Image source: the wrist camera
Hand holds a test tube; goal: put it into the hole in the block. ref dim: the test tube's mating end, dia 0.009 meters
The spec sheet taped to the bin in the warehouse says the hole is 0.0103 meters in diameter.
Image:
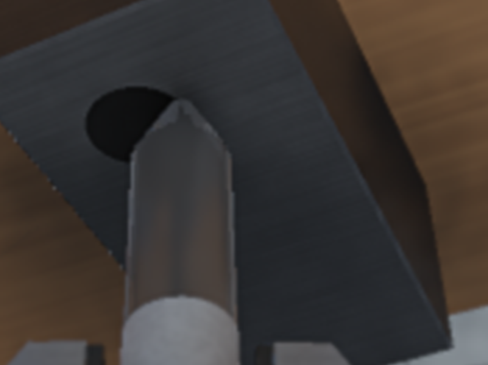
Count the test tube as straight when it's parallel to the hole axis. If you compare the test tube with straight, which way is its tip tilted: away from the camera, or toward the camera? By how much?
Away from the camera, 6 degrees
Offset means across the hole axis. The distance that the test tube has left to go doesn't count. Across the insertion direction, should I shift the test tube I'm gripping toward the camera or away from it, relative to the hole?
I should shift it away from the camera.
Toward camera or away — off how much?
2.6 mm toward the camera.
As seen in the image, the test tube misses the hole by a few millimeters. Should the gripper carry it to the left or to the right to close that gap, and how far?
To the left, 4.2 mm
